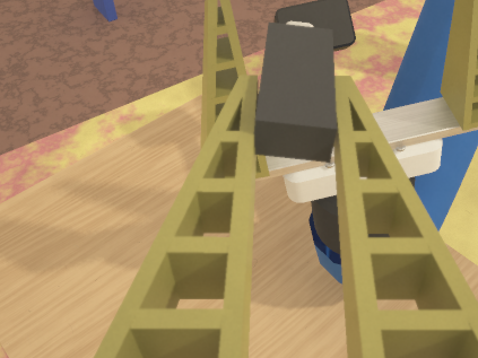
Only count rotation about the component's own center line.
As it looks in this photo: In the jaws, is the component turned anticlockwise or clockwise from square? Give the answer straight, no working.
clockwise
